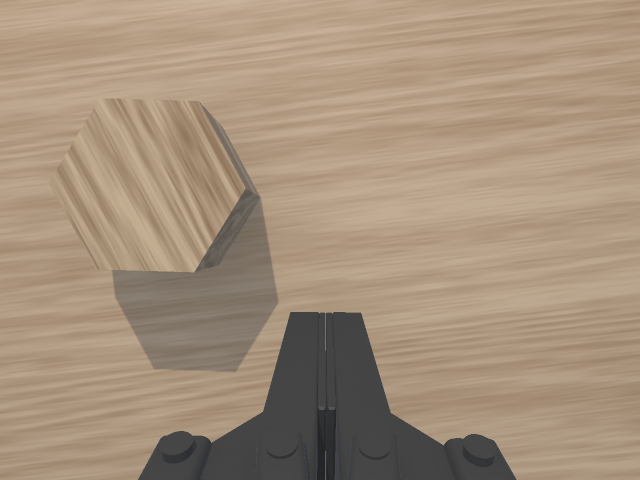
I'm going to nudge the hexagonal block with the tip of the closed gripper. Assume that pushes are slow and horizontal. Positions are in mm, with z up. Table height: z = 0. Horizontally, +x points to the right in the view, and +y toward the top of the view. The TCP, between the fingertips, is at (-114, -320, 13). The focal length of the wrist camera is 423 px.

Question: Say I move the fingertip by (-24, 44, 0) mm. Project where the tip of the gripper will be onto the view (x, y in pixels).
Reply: (232, 178)

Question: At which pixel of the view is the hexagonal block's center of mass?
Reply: (166, 190)

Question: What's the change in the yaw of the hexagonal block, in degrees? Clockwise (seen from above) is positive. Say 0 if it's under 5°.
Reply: -31

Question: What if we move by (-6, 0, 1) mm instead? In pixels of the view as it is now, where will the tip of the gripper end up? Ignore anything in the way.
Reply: (301, 349)
